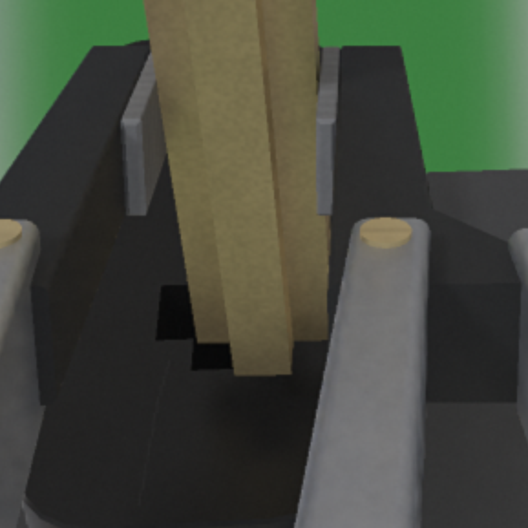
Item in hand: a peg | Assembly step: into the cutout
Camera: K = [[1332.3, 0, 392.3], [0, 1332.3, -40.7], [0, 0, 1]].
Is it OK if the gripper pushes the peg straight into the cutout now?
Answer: No. Turn the peg 2° anticlockwise, as seen from its tail end. Shift the peg 5.3 mm to the left and 10.5 mm further from the camera. Then slide it straight in.
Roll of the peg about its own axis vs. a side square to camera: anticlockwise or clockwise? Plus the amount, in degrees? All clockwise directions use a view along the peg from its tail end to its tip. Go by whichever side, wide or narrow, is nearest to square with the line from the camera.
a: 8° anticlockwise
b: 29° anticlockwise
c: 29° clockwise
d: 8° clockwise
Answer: d
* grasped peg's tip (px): [267, 323]
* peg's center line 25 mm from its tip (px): [254, 199]
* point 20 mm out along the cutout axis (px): [221, 218]
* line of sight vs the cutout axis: 39°
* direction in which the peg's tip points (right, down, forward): [0.01, 0.81, 0.59]
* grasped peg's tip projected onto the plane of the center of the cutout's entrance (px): [270, 362]
